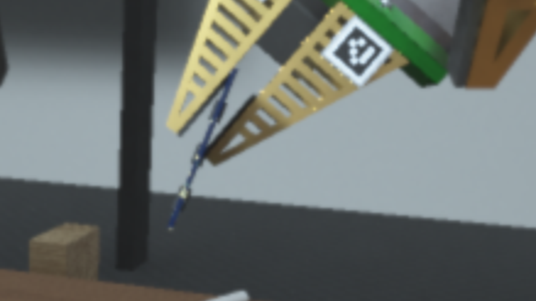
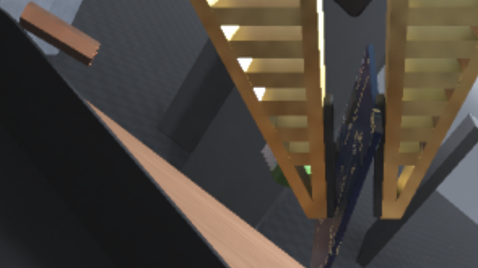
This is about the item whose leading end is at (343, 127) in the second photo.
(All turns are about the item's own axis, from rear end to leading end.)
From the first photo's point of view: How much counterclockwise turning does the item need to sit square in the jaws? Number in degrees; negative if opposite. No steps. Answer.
-18
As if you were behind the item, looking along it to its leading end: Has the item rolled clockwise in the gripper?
Yes
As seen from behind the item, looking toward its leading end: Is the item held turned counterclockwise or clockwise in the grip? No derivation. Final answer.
Clockwise
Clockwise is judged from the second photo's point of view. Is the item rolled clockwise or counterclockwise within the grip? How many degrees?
18 deg clockwise
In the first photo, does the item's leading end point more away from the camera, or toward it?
Toward
